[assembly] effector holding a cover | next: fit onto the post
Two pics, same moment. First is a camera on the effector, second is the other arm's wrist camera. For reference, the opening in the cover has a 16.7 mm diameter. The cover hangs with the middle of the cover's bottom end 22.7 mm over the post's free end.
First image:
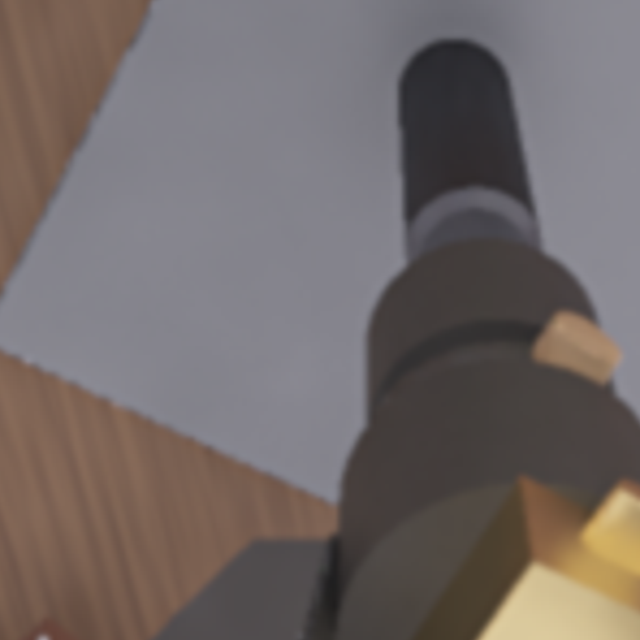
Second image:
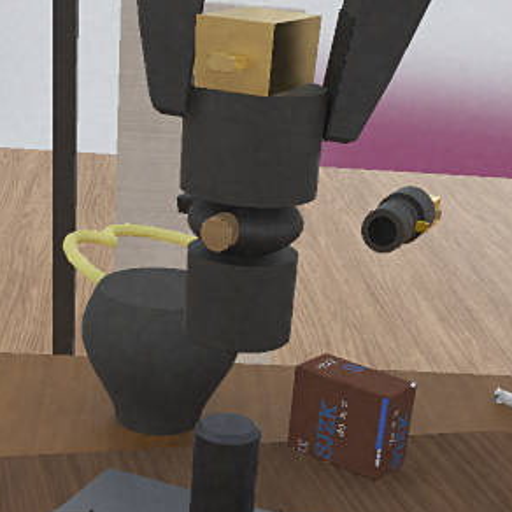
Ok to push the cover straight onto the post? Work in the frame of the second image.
Yes. It's lined up and straight, so slide it straight on.
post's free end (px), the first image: (475, 259)
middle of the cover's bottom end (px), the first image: (483, 345)
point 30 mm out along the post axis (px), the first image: (489, 376)
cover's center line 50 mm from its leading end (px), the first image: (516, 607)
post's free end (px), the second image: (228, 423)
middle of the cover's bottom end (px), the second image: (236, 334)
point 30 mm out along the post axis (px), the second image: (238, 304)
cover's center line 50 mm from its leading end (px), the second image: (254, 109)
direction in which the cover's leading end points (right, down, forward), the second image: [-0.07, 0.89, 0.46]
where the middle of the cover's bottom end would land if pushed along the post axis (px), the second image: (229, 423)
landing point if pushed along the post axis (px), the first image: (473, 259)

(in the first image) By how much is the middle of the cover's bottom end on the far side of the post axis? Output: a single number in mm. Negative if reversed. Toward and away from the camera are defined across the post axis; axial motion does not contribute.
0.0
